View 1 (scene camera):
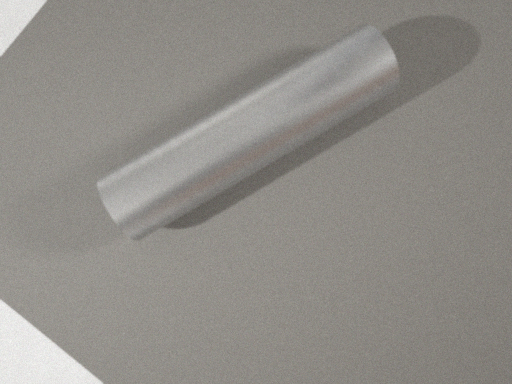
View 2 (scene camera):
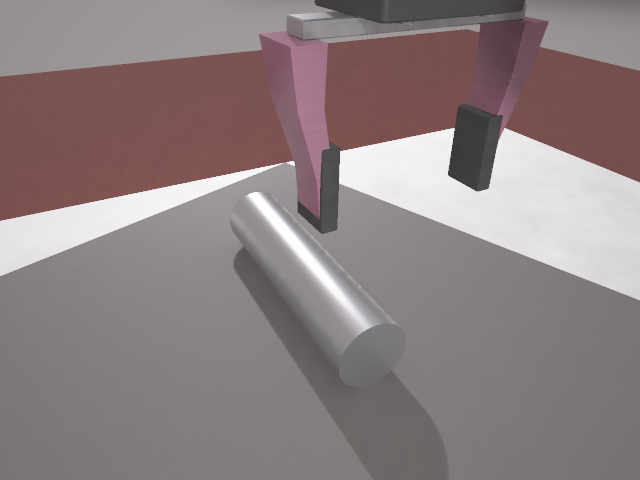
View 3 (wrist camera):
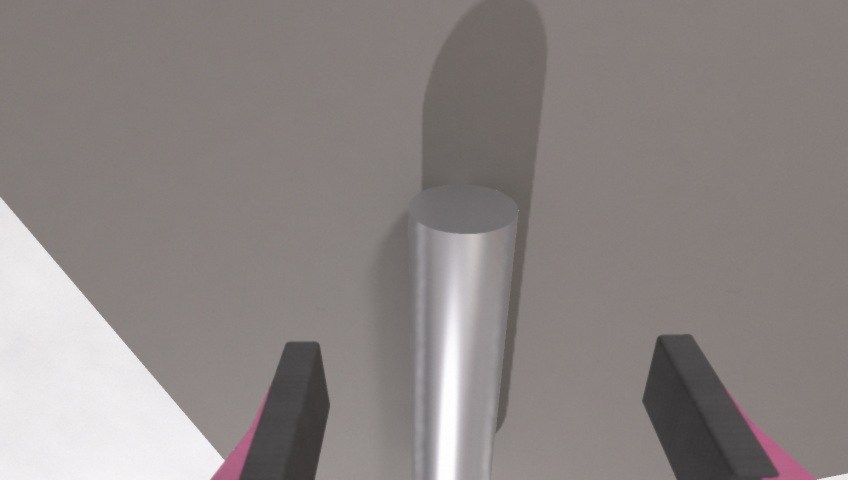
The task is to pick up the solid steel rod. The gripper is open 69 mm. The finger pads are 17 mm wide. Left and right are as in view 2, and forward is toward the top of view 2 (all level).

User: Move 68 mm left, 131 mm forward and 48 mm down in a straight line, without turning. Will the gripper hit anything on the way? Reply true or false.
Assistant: false
